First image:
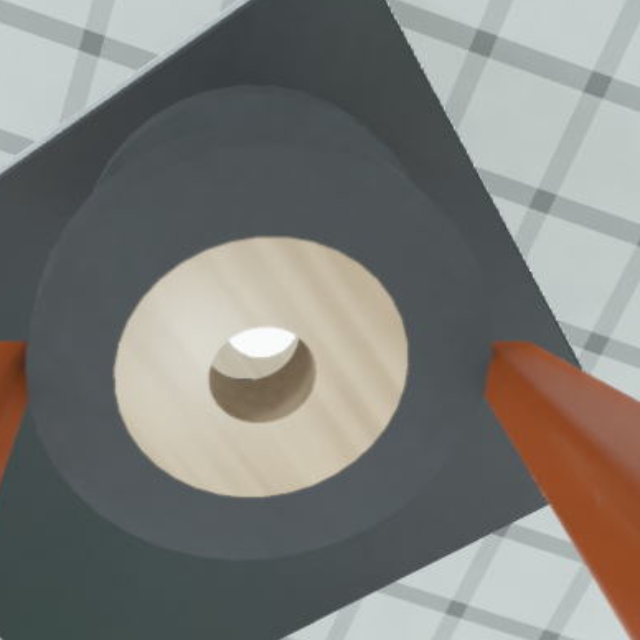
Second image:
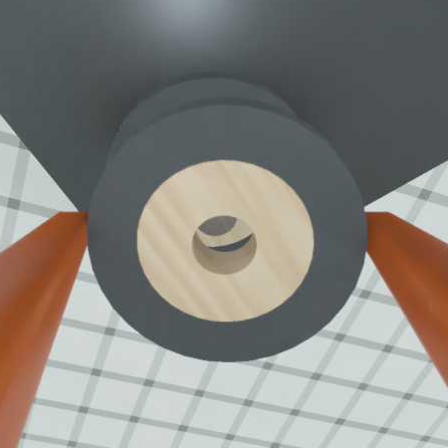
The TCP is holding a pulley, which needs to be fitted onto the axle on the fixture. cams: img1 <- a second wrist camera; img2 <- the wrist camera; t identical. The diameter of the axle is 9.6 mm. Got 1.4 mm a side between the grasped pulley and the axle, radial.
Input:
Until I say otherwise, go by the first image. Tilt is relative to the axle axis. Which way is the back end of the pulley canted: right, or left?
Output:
It's canted right.
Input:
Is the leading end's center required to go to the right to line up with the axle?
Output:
Yes
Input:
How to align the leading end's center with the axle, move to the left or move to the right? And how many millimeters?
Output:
Right, 1.7 mm
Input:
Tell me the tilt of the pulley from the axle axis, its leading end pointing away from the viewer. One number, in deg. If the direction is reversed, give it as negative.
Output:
-4
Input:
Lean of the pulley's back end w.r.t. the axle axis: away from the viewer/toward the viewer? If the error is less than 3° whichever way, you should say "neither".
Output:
Away
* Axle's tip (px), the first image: (261, 323)
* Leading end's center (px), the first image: (250, 336)
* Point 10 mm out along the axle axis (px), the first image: (267, 355)
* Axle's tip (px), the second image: (215, 216)
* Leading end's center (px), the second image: (224, 225)
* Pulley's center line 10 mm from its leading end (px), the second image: (224, 244)
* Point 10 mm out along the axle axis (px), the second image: (217, 236)
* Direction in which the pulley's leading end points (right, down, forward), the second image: [0.08, -0.35, 0.93]
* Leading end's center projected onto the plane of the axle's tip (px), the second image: (223, 216)
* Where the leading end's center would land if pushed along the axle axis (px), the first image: (248, 323)
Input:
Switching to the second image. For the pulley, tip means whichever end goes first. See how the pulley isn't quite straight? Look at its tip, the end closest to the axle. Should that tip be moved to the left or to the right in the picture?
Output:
Left
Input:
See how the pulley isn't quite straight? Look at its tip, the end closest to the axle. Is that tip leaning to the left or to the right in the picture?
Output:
Right
